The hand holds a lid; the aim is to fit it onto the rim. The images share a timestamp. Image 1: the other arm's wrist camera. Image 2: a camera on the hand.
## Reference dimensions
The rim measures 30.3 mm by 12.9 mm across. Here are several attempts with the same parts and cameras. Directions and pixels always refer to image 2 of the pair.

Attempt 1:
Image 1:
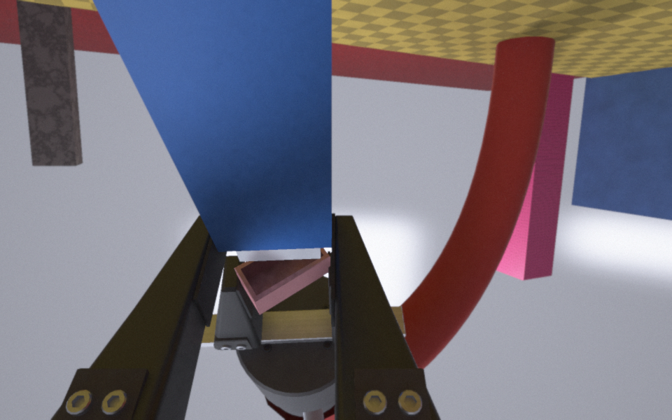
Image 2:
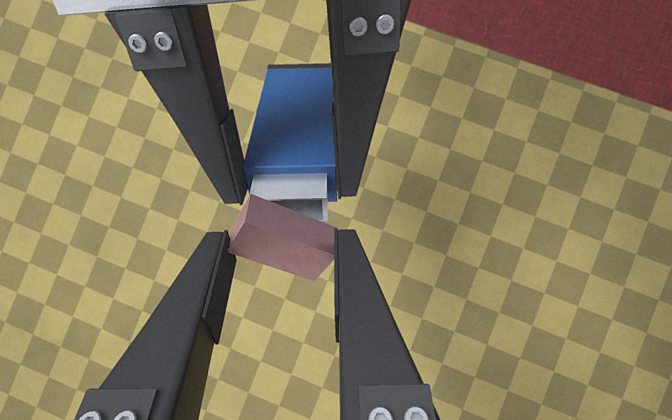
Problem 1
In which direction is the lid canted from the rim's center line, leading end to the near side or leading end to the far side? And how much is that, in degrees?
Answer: 0.0°
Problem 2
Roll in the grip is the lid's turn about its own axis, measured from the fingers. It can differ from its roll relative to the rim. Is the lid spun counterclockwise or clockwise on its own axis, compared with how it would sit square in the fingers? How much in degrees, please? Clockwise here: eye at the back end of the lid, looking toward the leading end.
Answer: 31.4° clockwise
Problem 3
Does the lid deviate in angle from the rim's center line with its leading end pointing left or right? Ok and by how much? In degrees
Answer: 0.0°
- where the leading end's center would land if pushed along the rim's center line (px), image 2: x=287, y=206
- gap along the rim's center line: 10.1 mm

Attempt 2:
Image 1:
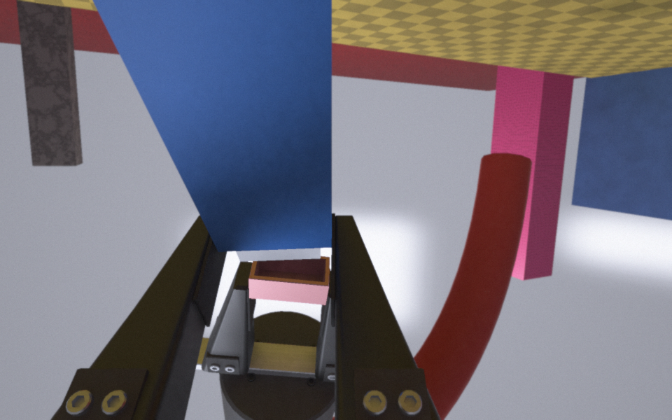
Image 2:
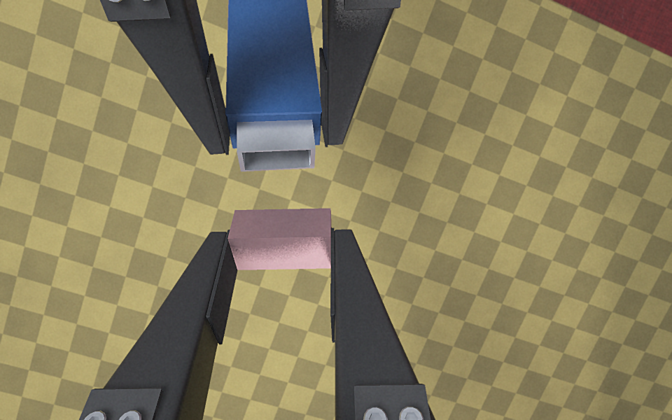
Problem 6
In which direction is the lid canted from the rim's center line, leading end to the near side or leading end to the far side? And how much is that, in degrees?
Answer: 14.5° to the far side
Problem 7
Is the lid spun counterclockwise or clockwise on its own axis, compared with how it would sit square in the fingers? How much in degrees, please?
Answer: 0.0°
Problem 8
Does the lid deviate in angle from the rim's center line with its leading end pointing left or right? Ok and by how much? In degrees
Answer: 7.4° right
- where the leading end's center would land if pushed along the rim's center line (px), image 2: x=281, y=165
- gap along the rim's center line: 27.8 mm
